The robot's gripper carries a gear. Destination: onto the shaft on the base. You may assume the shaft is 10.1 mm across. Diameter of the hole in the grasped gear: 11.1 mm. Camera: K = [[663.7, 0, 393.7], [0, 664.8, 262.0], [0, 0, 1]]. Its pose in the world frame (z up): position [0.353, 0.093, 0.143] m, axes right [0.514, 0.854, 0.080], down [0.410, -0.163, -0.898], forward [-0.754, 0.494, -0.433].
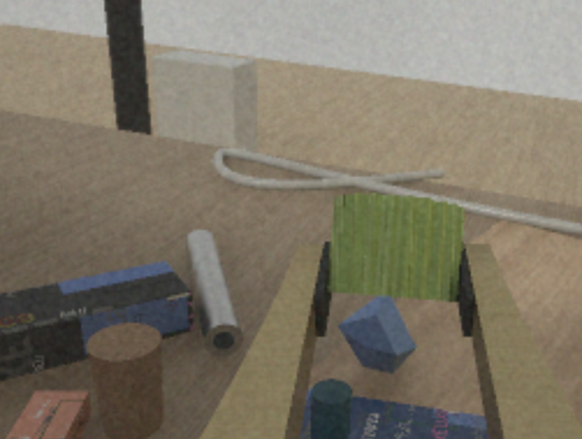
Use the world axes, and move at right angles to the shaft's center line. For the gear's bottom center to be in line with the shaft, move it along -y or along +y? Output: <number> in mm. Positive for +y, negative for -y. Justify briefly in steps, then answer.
Move right ≈ -13.3 mm, along [0.51, 0.86, 0.00]
Move farther from the camera ≈ -9.6 mm, along [-0.86, 0.51, 0.00]
y: -13.3 × 0.86 + -9.6 × 0.51 = -16.3 mm
So: -16.3
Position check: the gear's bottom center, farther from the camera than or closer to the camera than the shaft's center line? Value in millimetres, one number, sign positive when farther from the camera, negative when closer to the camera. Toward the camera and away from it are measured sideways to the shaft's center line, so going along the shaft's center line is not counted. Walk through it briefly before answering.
Bottom at x=392, y=296, shaft at x=332, y=391
Gap along the axis ≈ 22.6 mm
Pushed straight on, it lands at x=385, y=371
Its miss has a component of 22.4 px farther from the camera
Scale that way ≈ 2.34 px/mm
Offset = 22.4 / 2.34 = 9.6 mm
So: +9.6
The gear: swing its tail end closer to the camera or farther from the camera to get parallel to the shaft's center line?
Closer
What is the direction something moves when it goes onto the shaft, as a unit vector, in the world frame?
[0.00, 0.00, -1.00]
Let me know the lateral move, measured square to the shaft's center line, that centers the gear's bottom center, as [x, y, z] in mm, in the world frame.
[1.4, -16.3, 0.0]
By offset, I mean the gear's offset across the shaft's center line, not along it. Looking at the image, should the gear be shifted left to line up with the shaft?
Yes
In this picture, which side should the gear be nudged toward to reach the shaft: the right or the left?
It should be nudged toward the left.
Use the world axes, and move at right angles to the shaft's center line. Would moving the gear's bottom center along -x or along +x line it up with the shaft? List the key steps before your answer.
Move right ≈ -13.3 mm, along [0.51, 0.86, 0.00]
Move farther from the camera ≈ -9.6 mm, along [-0.86, 0.51, 0.00]
x: -13.3 × 0.51 + -9.6 × -0.86 = 1.5 mm
So: +x
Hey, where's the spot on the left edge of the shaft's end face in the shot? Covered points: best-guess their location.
x=311, y=389
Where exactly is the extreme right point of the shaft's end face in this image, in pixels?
x=352, y=392
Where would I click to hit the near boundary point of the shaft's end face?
x=330, y=403
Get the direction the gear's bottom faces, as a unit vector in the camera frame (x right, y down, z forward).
[-0.08, 1.00, -0.05]
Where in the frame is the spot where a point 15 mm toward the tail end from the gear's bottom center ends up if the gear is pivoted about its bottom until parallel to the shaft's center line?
x=397, y=241
